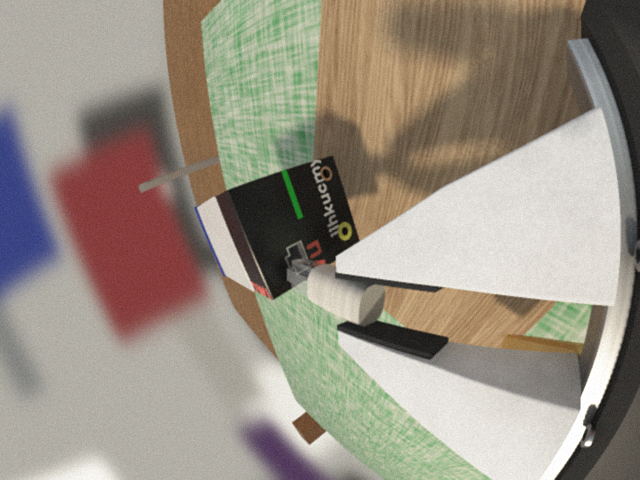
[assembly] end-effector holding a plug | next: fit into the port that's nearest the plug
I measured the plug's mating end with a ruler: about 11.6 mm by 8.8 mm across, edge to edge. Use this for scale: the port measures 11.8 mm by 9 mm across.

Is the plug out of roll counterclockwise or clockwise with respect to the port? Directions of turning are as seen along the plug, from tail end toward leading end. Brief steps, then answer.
Across its leading end, its midline runs from (297, 285) to (298, 258)
Matched to the port, that would run from (301, 284) to (294, 260)
So it's rolled about 21° clockwise
Answer: clockwise

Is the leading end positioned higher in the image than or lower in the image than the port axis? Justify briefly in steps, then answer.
Leading end at (297, 272), port at (298, 257)
Gap along the axis ≈ 5.2 mm
Pushed straight in, it lands at (291, 270)
Its miss has a component of 14.5 px toward the bottom of the picture
Scale that way ≈ 2.3 px/mm
Offset = 14.5 / 2.3 = 6.3 mm
Answer: lower

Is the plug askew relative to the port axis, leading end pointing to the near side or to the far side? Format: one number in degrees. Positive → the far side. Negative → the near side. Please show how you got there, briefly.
If it were straight, the plug would be seen about 33° from end-on
It's seen about 38° from end-on
Its tail end leans 38 - 33 = 5° to the far side, so its leading end points to the near side
Answer: -5

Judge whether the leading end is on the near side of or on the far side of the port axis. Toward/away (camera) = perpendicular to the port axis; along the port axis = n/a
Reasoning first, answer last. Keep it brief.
Leading end at (297, 272), port at (298, 257)
Gap along the axis ≈ 5.2 mm
Pushed straight in, it lands at (291, 270)
Its miss has a component of 4.4 px to the near side
Scale that way ≈ 1.96 px/mm
Offset = 4.4 / 1.96 = 2.2 mm
Answer: near side

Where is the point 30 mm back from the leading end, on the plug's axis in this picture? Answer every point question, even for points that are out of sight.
(350, 295)

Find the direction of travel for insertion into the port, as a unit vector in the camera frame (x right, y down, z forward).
[-0.60, -0.03, 0.80]

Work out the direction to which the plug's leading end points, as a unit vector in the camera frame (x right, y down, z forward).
[-0.63, -0.16, 0.76]

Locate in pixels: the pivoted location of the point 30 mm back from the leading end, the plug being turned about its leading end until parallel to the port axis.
(347, 284)
